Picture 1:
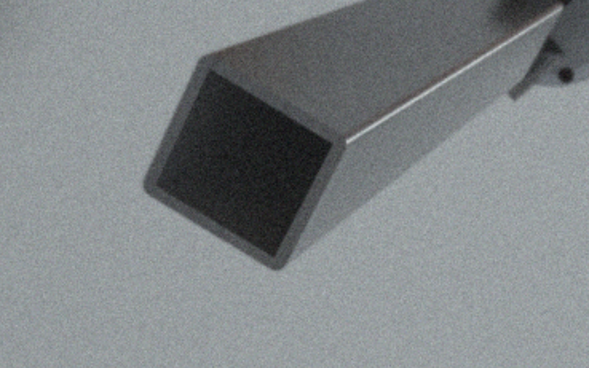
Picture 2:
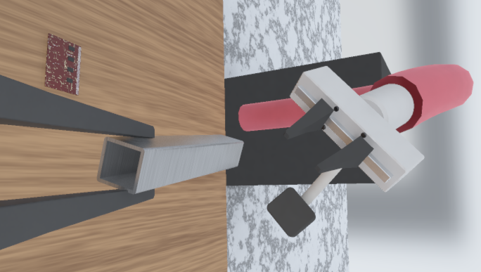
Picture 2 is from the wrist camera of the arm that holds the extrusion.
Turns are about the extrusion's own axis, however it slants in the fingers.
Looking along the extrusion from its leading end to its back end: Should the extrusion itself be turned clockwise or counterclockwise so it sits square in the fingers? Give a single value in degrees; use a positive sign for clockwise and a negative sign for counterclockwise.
17
